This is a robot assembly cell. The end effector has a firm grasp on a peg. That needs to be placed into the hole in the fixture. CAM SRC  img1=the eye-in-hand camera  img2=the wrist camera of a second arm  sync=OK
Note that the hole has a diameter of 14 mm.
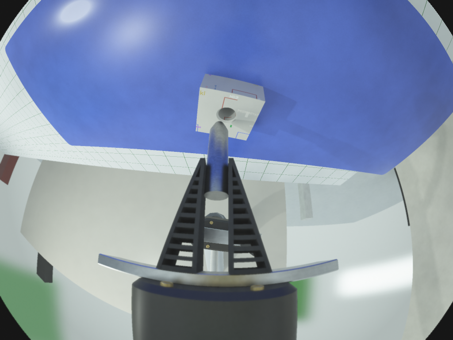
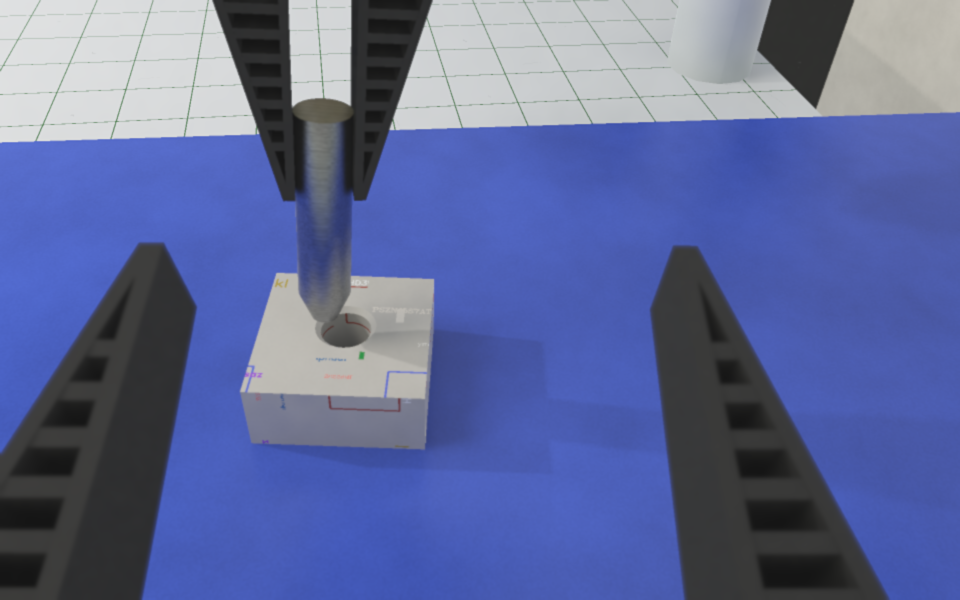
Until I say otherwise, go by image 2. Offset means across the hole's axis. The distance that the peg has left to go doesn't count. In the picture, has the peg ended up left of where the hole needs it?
Yes
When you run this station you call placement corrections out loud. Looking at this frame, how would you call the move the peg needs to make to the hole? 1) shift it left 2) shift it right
2
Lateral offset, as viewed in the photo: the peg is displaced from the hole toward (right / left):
Left
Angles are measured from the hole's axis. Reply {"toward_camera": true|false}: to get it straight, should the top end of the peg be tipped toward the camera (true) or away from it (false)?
{"toward_camera": true}
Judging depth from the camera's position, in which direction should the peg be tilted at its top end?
Toward the camera's position
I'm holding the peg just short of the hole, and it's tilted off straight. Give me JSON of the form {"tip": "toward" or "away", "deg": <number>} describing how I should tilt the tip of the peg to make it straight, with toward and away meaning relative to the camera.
{"tip": "away", "deg": 4}
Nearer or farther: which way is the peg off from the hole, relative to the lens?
Nearer
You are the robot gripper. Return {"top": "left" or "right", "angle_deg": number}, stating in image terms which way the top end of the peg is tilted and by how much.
{"top": "right", "angle_deg": 4}
